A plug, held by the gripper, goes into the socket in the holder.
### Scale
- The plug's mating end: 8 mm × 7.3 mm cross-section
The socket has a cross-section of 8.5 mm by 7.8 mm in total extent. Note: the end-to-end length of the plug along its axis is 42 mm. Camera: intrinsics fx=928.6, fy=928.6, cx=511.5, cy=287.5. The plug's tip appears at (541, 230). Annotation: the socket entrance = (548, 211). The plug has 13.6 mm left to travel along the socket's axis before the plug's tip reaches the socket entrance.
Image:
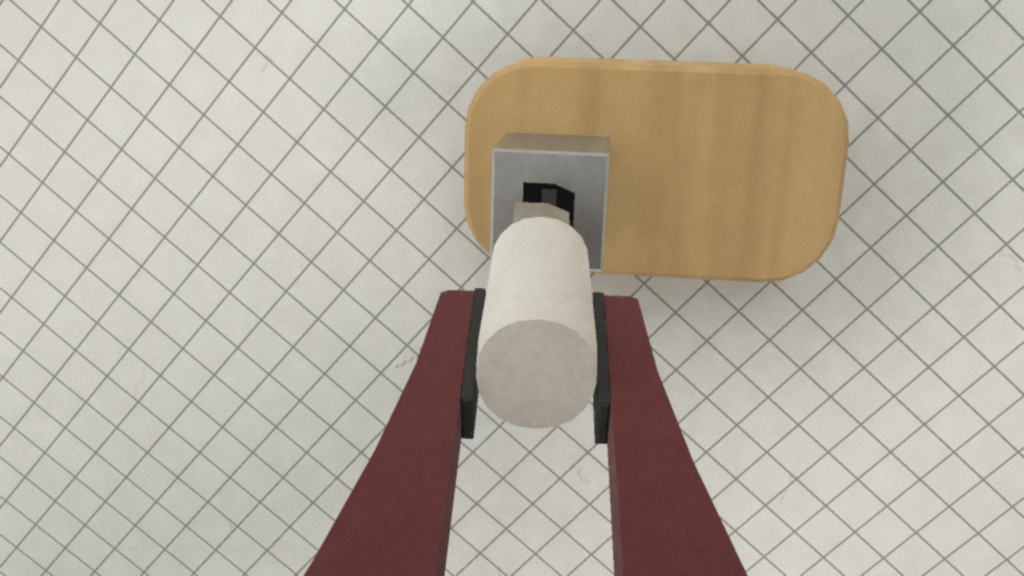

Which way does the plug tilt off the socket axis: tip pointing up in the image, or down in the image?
up
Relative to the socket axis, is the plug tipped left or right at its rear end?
right
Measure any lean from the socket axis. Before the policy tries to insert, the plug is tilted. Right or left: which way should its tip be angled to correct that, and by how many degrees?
Right, 3.8 degrees
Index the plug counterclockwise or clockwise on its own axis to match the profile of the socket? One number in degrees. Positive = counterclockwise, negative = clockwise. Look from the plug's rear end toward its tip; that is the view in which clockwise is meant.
0.0
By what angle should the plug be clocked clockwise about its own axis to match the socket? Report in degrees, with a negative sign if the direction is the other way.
0.0
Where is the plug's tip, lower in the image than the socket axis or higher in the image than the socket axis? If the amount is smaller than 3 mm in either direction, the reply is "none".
none
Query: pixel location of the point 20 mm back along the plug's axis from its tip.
(539, 287)
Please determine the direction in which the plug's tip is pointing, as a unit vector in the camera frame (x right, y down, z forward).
[0.04, -0.39, 0.92]
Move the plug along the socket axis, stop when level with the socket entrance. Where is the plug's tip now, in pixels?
(548, 210)
